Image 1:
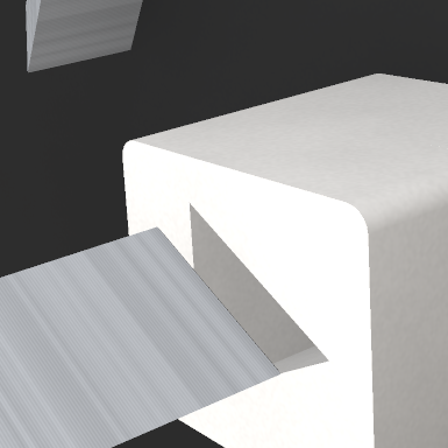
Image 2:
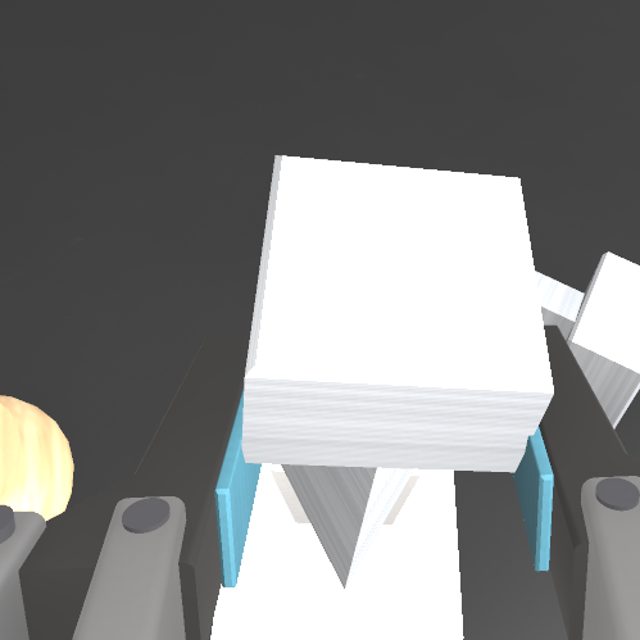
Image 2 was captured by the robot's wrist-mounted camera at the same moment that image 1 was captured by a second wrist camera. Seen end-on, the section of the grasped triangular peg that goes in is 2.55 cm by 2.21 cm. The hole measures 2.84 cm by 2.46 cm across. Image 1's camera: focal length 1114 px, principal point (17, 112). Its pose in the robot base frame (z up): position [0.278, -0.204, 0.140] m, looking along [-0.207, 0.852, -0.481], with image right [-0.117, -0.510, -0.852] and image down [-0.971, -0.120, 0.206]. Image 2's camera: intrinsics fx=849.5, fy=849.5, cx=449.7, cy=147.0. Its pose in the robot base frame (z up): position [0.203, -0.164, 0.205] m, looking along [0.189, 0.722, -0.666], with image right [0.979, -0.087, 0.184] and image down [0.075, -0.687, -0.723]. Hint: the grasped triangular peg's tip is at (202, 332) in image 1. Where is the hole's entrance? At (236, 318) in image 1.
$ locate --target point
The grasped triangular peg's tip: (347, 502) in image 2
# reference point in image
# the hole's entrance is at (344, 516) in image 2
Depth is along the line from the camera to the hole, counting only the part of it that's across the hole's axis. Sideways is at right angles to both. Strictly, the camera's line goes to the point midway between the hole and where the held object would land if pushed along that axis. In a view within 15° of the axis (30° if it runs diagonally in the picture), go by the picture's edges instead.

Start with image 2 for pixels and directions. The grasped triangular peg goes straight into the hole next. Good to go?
Yes. It's lined up and straight, so guide it straight in.
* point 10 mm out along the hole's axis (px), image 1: (176, 341)
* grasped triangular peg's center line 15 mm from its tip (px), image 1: (107, 369)
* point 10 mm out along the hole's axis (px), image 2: (350, 491)
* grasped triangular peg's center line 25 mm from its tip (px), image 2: (363, 432)
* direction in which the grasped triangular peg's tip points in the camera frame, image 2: [-0.18, 0.72, 0.67]
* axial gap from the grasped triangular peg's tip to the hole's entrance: 5.8 mm
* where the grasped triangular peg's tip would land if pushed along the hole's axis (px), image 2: (343, 517)
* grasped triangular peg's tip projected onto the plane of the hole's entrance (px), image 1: (236, 319)
